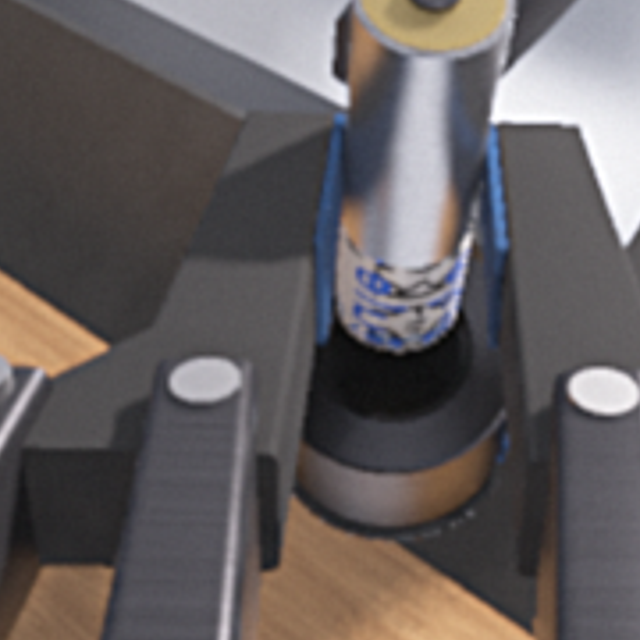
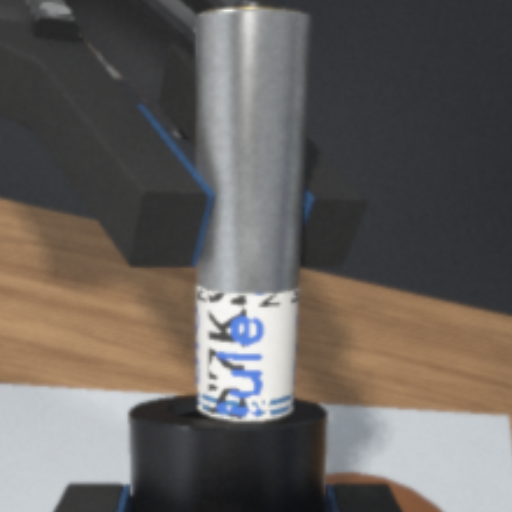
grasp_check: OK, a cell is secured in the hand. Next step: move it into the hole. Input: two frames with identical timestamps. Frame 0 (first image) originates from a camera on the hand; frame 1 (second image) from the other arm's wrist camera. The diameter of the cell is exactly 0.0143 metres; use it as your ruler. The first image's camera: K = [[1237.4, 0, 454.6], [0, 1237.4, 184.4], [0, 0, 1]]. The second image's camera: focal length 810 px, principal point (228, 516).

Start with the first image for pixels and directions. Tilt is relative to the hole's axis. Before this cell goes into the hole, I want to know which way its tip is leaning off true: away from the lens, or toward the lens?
Toward the lens

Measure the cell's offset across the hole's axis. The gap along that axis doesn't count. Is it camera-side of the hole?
No.

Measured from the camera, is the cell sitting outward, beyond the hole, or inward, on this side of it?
Outward

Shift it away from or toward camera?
Toward

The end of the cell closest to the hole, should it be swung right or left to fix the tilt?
It should be swung right.

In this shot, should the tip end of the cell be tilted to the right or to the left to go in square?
It should be tilted to the right.
